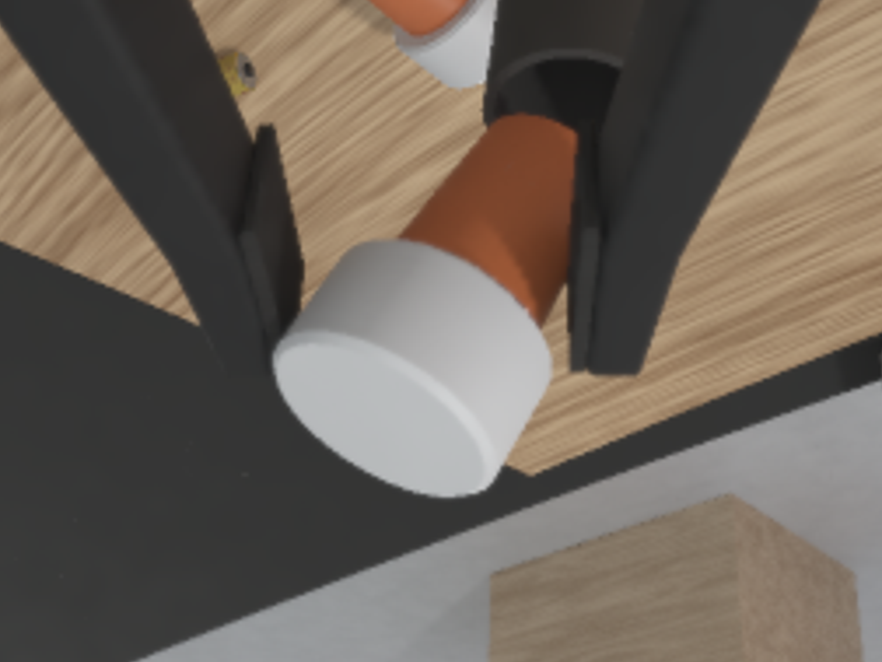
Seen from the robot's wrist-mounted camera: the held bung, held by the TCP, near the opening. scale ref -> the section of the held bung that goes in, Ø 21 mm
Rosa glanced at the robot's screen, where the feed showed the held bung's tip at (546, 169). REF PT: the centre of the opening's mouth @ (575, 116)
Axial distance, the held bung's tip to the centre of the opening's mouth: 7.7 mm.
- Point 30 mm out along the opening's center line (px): (561, 289)

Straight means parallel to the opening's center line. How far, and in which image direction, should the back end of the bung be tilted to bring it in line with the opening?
21.4° to the right

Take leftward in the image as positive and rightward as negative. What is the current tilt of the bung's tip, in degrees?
-21.4°

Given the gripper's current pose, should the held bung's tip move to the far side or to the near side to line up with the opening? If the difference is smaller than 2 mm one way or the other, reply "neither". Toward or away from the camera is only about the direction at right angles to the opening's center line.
Near side

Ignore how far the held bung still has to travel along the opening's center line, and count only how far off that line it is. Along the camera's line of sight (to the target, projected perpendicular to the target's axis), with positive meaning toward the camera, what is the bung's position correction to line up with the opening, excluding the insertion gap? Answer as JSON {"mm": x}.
{"mm": 3.0}
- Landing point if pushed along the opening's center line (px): (549, 129)
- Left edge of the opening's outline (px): (494, 109)
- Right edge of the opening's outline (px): (656, 124)
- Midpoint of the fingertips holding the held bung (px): (432, 318)
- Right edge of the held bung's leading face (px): (611, 194)
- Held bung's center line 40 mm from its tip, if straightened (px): (522, 423)
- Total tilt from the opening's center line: 21.4°
